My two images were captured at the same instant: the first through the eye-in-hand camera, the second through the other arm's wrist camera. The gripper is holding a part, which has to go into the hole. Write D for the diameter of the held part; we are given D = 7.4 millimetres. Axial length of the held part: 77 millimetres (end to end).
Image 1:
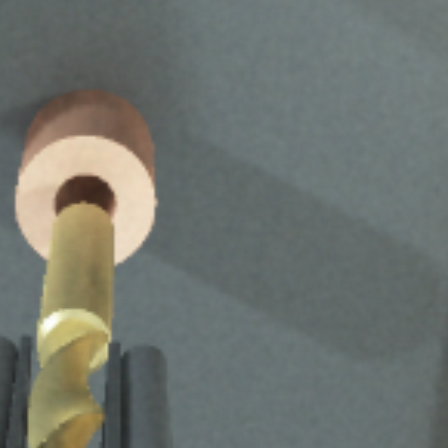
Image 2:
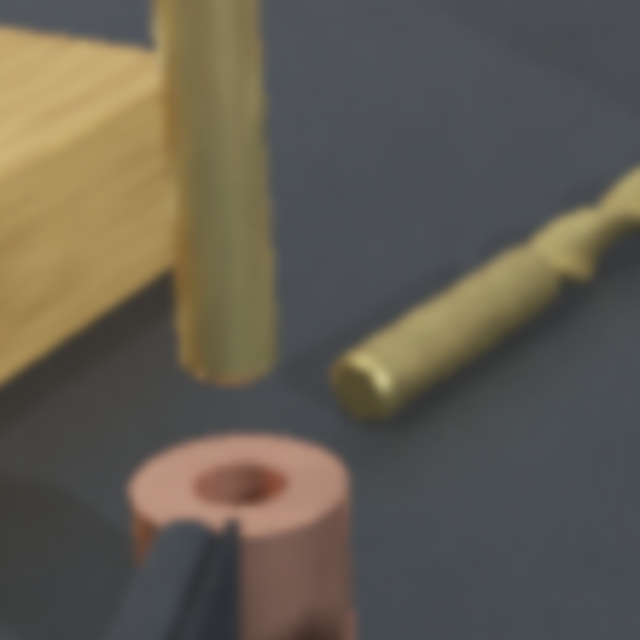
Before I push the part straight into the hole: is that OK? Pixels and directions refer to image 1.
Yes. It's lined up and straight, so guide it straight in.
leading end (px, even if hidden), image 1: (83, 231)
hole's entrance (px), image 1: (85, 204)
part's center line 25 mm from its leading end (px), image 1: (76, 310)
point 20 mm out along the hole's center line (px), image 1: (81, 260)
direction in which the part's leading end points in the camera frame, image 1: [0.04, -0.45, 0.89]
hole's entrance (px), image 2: (239, 484)
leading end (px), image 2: (230, 366)
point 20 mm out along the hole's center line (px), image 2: (221, 247)
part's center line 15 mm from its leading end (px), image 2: (217, 180)
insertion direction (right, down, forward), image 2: [0.00, 0.83, 0.55]
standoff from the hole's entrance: 10.3 mm
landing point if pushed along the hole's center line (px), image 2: (239, 485)
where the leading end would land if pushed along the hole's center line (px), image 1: (85, 203)
